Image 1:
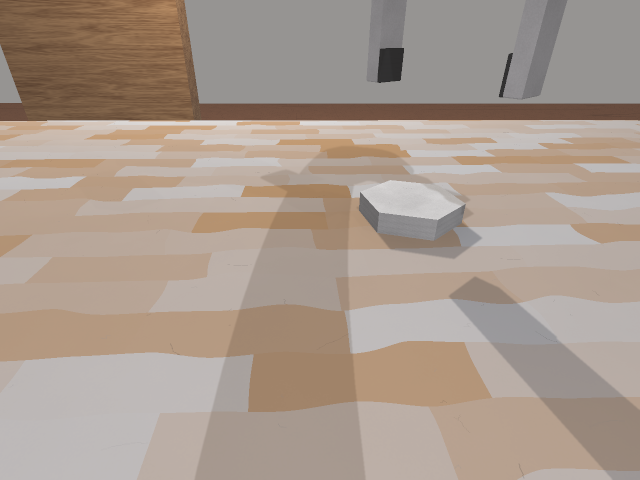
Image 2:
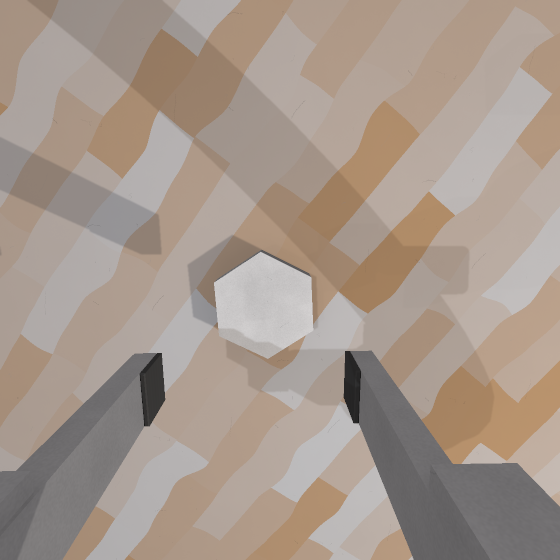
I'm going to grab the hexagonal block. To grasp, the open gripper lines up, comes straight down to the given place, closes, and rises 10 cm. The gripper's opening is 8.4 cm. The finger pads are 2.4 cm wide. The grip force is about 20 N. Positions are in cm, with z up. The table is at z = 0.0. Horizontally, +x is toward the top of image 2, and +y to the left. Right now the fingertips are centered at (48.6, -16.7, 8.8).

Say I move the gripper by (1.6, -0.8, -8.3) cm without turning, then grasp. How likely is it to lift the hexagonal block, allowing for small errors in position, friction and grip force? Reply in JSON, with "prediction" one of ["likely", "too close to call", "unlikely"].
{"prediction": "likely"}
